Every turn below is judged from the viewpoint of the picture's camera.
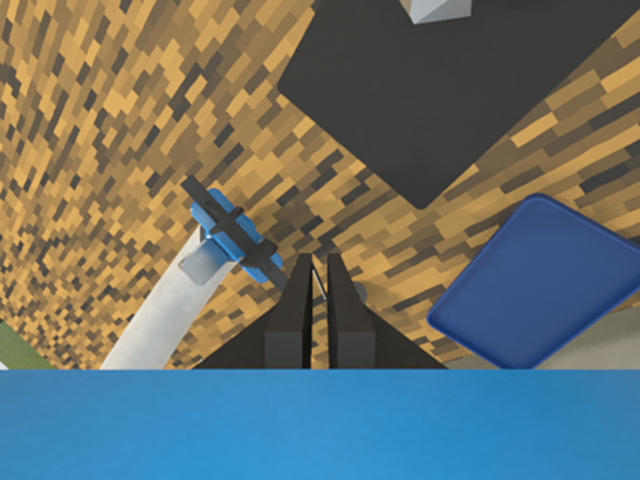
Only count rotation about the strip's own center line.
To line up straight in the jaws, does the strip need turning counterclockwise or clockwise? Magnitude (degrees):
clockwise, 23°
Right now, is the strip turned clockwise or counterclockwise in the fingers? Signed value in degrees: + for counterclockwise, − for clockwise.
23
